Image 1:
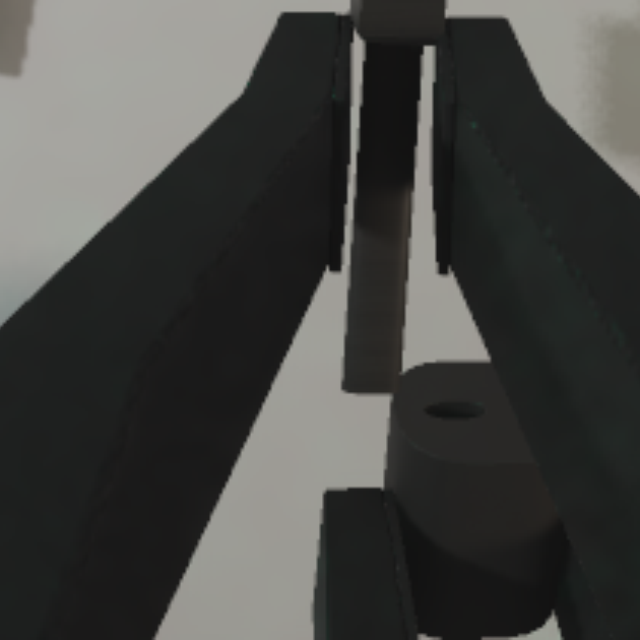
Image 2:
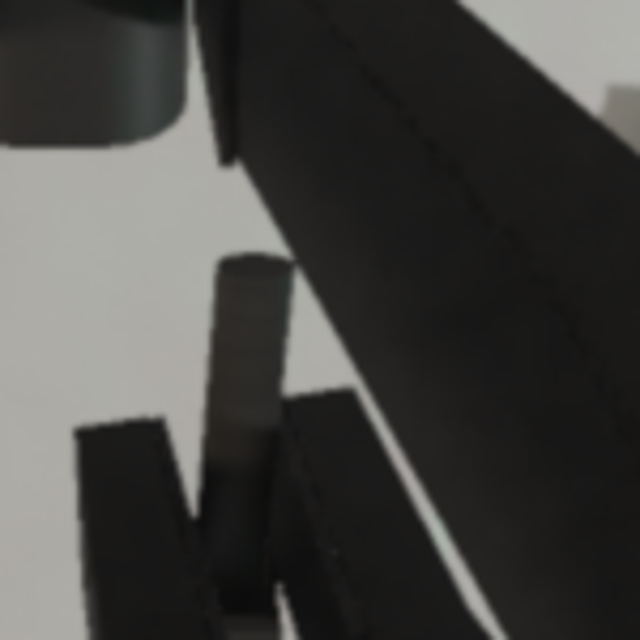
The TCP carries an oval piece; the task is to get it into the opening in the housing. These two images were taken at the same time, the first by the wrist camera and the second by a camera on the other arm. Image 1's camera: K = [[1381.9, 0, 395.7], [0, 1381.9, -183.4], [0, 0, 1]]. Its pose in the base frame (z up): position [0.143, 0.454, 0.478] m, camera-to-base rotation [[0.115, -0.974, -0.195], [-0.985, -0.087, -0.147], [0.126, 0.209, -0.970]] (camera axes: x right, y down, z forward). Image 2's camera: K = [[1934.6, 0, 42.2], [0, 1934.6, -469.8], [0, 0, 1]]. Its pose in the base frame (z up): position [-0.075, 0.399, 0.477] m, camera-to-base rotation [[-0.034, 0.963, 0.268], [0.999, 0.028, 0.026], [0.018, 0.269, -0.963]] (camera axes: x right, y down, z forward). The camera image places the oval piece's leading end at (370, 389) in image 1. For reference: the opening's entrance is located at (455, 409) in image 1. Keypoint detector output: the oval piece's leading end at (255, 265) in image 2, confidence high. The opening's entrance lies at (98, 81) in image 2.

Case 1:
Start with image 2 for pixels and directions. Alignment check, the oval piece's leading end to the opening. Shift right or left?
left
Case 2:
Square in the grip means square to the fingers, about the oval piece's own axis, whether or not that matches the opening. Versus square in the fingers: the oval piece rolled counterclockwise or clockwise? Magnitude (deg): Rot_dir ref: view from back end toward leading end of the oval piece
counterclockwise, 8.1°
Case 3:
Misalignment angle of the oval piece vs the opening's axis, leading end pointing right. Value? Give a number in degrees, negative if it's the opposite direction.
1.8
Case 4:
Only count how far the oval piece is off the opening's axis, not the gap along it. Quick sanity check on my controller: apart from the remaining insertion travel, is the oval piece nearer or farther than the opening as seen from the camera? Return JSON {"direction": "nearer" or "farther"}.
{"direction": "nearer"}
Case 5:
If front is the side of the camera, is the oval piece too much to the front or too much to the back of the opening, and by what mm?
Too much to the front, 11 mm.
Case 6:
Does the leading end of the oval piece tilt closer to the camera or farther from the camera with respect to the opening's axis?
closer
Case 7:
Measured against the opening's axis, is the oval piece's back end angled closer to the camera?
no
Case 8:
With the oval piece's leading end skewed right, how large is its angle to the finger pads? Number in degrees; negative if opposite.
2.2
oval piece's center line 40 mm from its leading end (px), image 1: (392, 74)
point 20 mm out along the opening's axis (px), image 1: (468, 276)
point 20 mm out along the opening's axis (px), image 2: (97, 258)
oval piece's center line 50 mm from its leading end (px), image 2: (223, 610)
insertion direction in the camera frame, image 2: [0.00, -0.96, -0.28]
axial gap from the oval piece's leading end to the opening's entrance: 11 mm
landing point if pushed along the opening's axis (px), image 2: (259, 157)
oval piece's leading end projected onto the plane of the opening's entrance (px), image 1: (364, 470)
